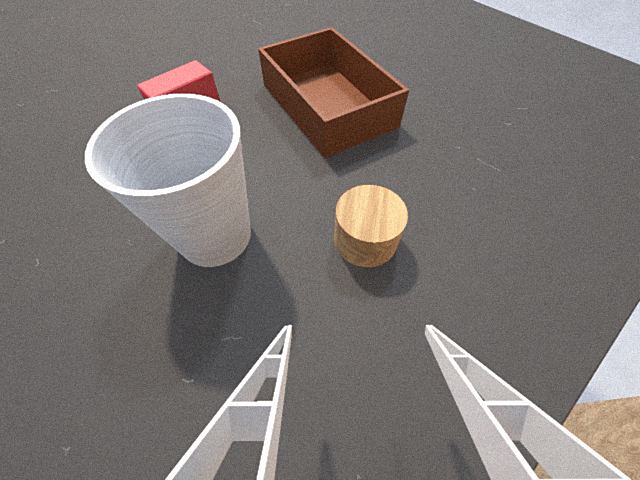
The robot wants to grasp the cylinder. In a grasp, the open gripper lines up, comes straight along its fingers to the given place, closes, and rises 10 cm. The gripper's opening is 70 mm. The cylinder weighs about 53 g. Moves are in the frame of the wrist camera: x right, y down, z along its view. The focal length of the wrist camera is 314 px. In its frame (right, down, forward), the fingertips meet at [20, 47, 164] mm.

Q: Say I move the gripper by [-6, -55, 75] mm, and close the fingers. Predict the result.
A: A finger hits the cylinder on the way in.

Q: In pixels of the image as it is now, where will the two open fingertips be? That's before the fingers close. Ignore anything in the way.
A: [293, 229] and [384, 229]

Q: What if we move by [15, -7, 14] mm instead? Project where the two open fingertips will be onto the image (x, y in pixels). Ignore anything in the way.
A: [319, 310] and [442, 310]

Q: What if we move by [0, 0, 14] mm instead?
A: [293, 322] and [416, 322]
